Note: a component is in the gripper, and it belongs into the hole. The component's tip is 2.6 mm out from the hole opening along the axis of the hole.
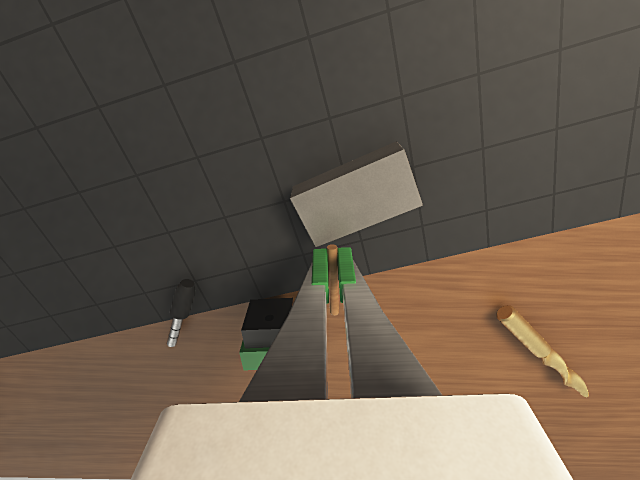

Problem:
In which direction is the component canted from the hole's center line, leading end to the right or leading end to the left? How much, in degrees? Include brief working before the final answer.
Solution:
Leading end at (334, 314)
30 mm back along its center line: (332, 270)
If it were straight, that would be at (332, 269)
The difference has a component of 0.6 px to the right
At about 1.91 px/mm, that's 0.6 / 1.91 = 0.3 mm
Its rear end leans asin(0.3 / 30) = 1° that way, so its leading end points to the left
So: 1° left
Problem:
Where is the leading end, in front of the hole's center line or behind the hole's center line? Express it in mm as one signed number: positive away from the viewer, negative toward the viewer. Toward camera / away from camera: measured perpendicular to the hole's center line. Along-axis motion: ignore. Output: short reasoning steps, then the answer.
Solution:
Leading end at (334, 314), hole at (269, 317)
Gap along the axis ≈ 2.6 mm
Pushed straight in, it lands at (334, 318)
Its miss has a component of 8.7 px toward the viewer
Scale that way ≈ 1.19 px/mm
Offset = 8.7 / 1.19 = 7.3 mm
So: -7.3
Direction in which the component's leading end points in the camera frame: [0.05, 0.88, 0.47]
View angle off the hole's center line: 50°
